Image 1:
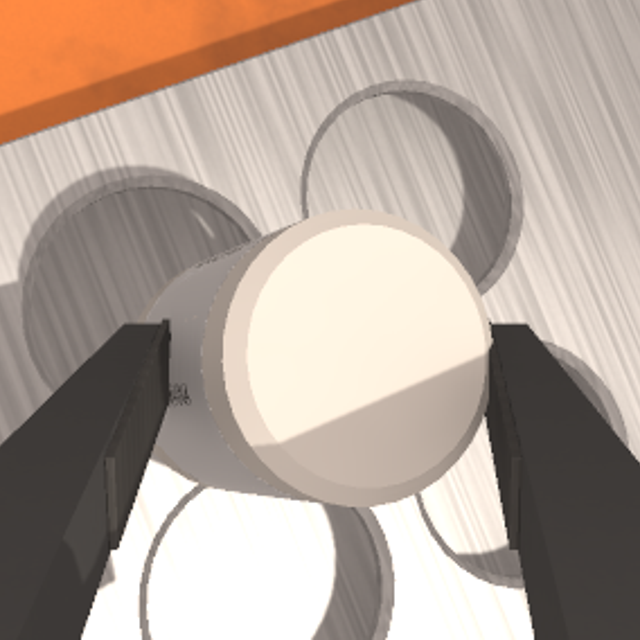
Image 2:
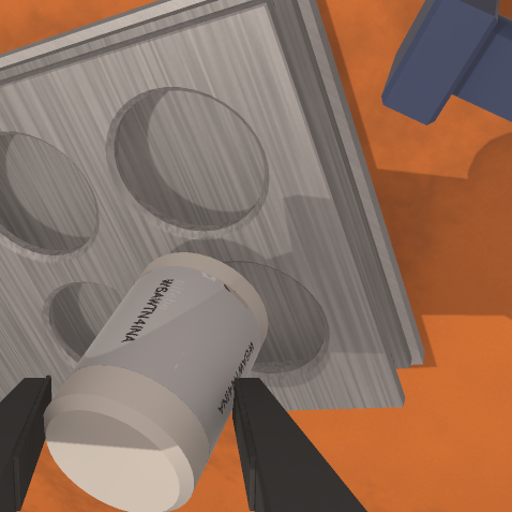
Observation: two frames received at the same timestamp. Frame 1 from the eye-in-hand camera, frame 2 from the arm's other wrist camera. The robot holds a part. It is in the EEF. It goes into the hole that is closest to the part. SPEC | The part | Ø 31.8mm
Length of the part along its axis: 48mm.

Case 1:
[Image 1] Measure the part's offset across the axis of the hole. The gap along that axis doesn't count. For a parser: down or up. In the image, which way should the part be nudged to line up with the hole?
up

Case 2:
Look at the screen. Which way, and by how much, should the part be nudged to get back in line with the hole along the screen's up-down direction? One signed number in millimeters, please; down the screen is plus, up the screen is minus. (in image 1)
-10 mm

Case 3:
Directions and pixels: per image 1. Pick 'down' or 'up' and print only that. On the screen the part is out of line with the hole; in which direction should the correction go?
up

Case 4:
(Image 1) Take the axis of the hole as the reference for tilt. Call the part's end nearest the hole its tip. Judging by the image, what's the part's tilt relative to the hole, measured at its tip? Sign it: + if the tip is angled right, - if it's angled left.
-3°

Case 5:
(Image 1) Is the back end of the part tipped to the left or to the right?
right

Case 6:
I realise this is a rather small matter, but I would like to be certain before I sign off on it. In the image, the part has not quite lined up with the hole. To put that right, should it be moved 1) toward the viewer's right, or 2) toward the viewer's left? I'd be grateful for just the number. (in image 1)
2

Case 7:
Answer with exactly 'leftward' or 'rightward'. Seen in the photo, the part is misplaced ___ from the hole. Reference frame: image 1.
rightward

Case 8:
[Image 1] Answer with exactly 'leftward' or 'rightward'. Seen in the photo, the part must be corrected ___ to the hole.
leftward
